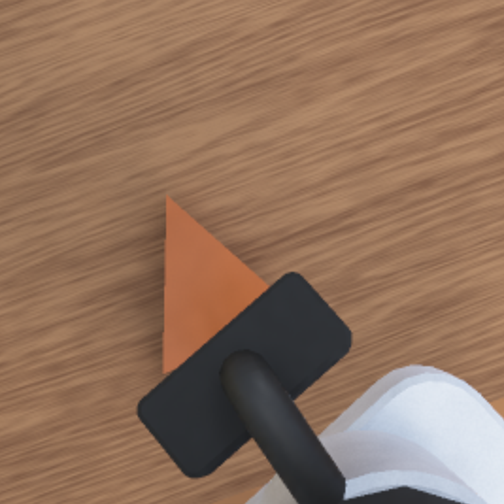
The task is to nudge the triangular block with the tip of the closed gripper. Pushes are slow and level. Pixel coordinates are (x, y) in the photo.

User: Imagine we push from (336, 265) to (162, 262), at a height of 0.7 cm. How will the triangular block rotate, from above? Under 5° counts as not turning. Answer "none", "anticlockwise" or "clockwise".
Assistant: anticlockwise
